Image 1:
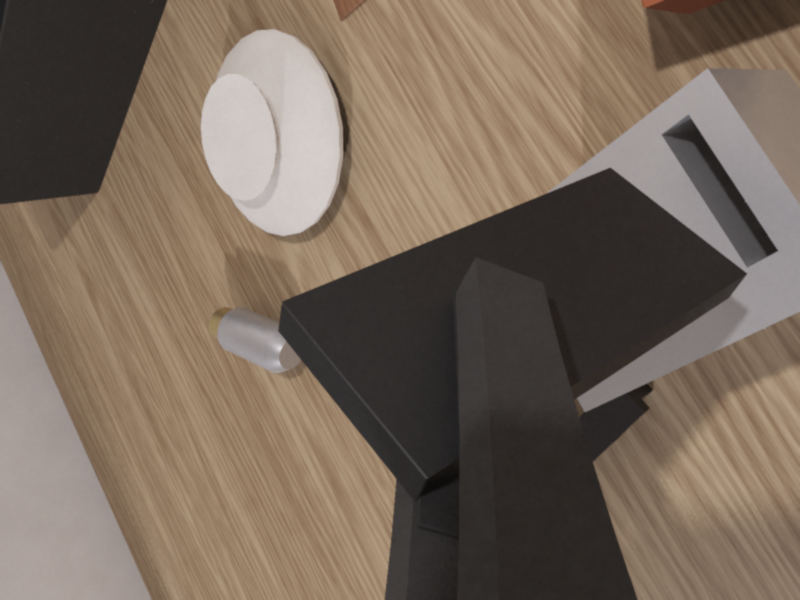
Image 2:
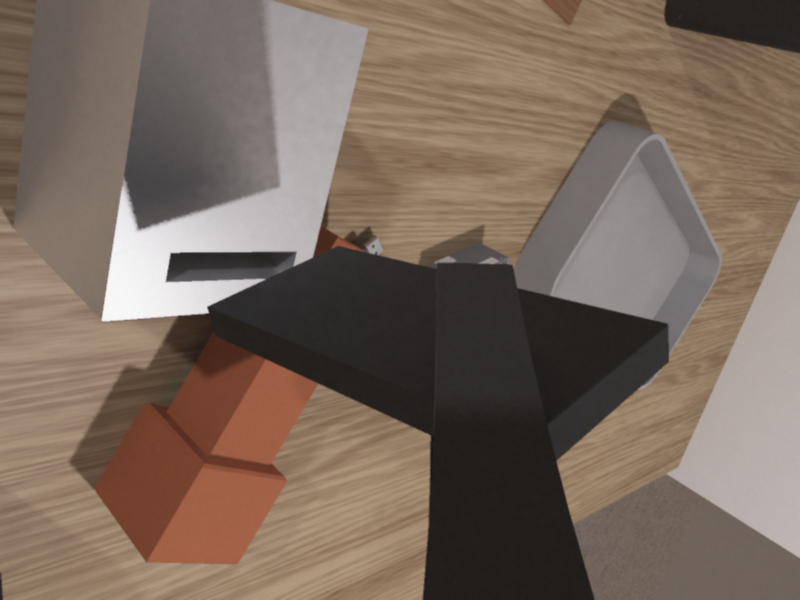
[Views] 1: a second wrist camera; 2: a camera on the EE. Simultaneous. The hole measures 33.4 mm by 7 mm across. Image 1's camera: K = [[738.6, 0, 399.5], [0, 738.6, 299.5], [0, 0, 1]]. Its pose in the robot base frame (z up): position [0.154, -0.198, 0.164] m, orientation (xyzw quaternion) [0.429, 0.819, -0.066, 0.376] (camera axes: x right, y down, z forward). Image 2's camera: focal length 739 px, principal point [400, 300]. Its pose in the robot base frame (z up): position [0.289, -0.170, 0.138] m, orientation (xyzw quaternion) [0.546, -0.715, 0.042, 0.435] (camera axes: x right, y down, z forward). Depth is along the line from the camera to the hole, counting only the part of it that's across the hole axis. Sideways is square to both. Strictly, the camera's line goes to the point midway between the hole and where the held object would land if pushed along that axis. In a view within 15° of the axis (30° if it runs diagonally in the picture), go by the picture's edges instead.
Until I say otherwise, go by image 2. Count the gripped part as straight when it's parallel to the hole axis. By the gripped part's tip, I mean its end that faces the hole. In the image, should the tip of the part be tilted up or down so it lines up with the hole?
up
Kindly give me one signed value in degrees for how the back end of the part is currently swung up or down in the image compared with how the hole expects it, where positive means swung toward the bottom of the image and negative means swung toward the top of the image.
-10°
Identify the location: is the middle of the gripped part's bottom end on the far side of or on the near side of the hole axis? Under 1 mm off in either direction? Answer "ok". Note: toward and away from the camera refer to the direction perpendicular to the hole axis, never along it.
near side
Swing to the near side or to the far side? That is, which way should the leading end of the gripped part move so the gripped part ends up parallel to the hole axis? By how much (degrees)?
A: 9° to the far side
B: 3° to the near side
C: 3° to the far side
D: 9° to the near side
D
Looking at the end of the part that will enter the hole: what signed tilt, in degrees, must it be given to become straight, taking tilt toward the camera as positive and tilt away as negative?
9°
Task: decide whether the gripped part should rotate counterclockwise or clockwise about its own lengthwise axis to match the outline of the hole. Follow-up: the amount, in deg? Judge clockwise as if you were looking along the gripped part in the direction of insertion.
clockwise, 21°
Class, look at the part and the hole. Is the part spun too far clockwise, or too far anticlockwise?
anticlockwise
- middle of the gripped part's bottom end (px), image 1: [668, 230]
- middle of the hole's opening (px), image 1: [717, 190]
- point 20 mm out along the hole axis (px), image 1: [678, 202]
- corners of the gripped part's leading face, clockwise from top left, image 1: [611, 167], [748, 273], [729, 297], [598, 192]
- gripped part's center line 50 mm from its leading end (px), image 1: [482, 326]
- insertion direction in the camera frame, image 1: [0.67, -0.21, 0.71]
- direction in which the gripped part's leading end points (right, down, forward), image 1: [0.77, -0.35, 0.54]
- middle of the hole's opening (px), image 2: [235, 266]
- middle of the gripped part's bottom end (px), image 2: [279, 288]
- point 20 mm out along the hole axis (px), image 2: [285, 302]
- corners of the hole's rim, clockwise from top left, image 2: [170, 252], [297, 251], [290, 277], [165, 282]
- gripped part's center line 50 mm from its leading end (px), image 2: [459, 348]
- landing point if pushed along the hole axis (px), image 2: [225, 249]
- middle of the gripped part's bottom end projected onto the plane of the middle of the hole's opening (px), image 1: [709, 215]
